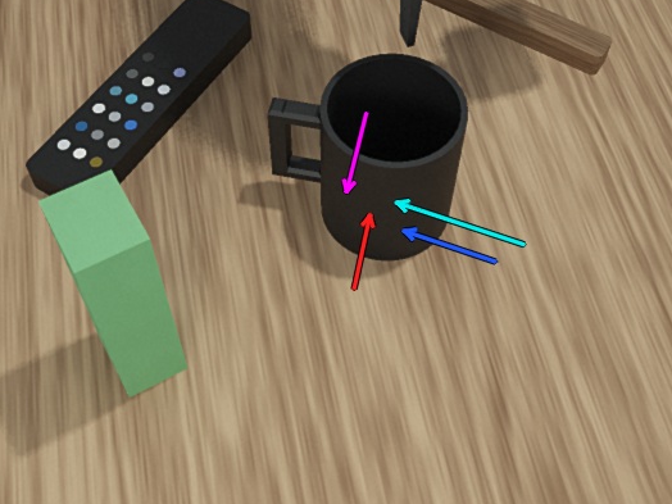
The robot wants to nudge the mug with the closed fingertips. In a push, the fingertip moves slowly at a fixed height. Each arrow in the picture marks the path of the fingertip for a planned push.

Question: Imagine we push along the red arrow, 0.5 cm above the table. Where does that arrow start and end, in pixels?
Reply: From (354, 288) to (369, 215)

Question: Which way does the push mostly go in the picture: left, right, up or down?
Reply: up

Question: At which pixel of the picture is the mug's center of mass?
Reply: (377, 165)

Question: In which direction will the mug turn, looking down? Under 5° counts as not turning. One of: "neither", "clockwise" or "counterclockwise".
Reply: neither
